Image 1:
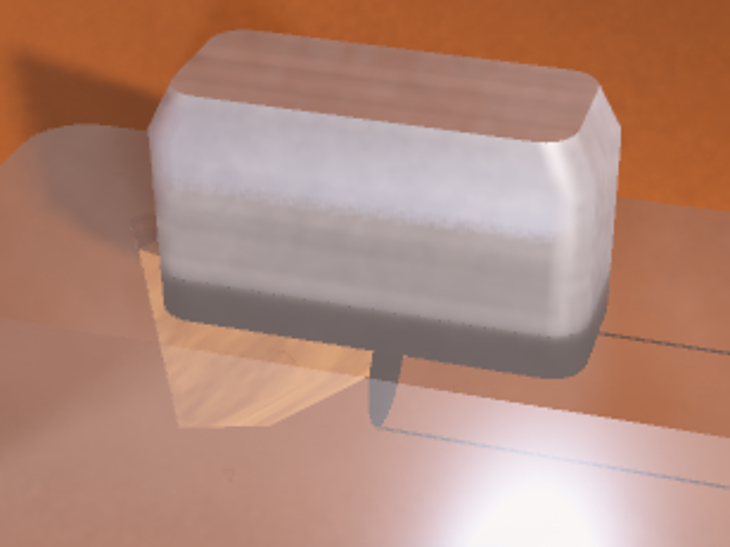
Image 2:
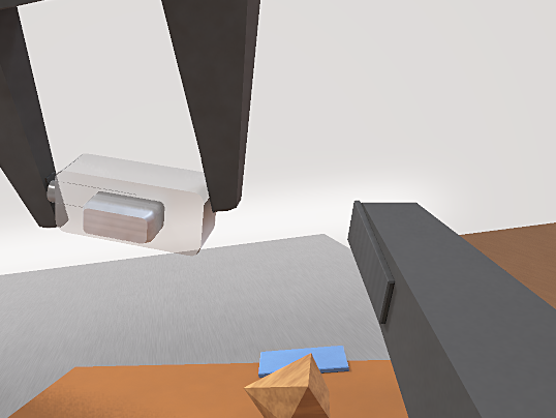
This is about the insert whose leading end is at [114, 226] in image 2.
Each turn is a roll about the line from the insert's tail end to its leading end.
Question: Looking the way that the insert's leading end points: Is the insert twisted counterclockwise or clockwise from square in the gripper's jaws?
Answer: counterclockwise
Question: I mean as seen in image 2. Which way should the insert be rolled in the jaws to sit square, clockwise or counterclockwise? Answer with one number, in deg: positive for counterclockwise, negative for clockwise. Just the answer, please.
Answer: +16.0
